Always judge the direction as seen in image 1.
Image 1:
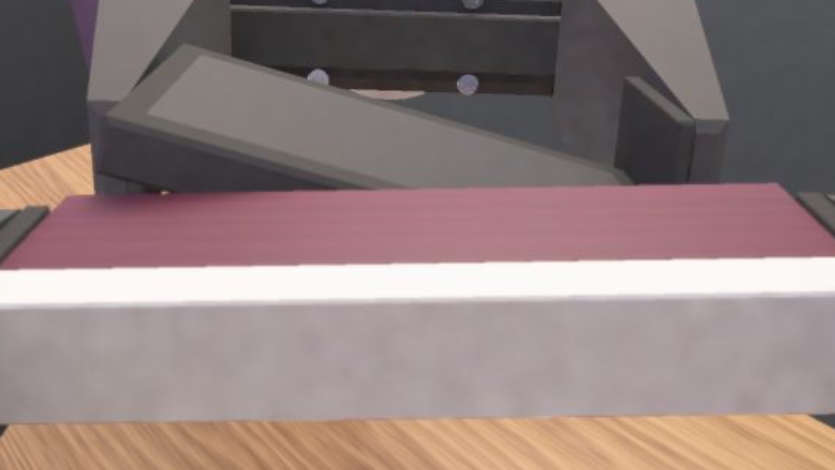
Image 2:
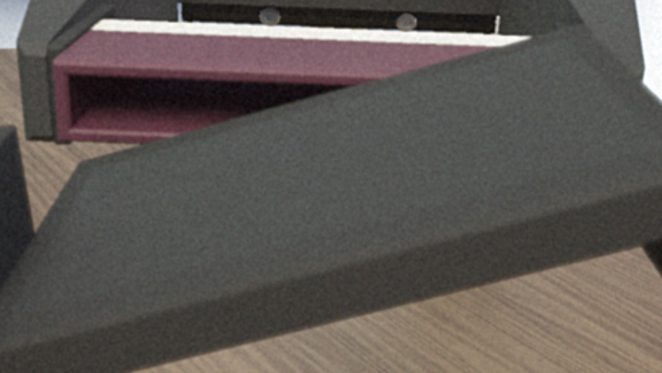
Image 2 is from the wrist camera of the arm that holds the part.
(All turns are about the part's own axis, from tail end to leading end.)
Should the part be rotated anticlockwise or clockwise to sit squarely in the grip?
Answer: Anticlockwise
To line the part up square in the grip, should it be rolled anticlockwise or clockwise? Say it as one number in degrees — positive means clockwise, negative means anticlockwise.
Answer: -14.5
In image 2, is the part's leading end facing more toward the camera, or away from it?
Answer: Away
